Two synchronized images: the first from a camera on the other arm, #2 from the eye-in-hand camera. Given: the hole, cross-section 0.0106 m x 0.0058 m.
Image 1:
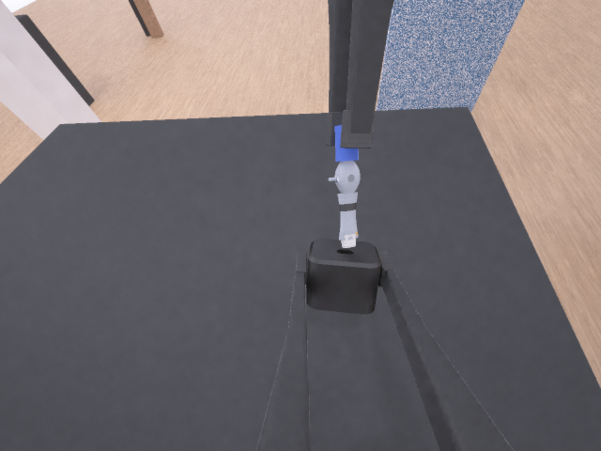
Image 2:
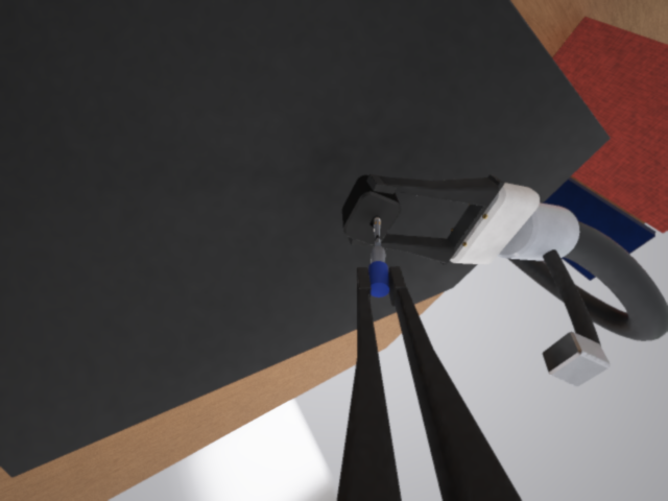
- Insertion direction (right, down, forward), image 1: [-0.02, 0.94, 0.35]

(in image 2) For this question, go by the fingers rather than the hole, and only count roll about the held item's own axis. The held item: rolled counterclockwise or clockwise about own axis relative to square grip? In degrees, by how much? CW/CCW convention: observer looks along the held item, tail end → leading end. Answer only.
0 deg
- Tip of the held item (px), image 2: [376, 222]
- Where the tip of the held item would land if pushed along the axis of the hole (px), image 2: [376, 219]

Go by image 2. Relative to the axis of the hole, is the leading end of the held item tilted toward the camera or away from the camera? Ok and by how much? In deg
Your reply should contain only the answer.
Toward, 1 deg
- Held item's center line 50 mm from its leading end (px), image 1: [347, 166]
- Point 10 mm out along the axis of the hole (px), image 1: [346, 237]
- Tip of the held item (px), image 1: [348, 246]
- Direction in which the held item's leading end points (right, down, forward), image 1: [0.07, 0.96, 0.26]

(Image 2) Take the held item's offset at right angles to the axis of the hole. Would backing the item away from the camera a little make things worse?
No

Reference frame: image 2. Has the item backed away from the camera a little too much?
No

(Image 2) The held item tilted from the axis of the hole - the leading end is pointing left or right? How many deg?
Right, 7 deg

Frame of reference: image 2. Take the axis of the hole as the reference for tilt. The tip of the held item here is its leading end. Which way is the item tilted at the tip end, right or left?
Right
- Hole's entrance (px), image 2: [375, 221]
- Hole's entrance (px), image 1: [345, 251]

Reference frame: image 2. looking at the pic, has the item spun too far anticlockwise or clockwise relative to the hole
anticlockwise

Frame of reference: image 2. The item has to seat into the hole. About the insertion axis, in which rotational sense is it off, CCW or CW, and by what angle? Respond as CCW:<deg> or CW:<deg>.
CCW:25
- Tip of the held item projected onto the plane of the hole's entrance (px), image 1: [348, 251]
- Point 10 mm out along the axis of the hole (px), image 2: [376, 228]
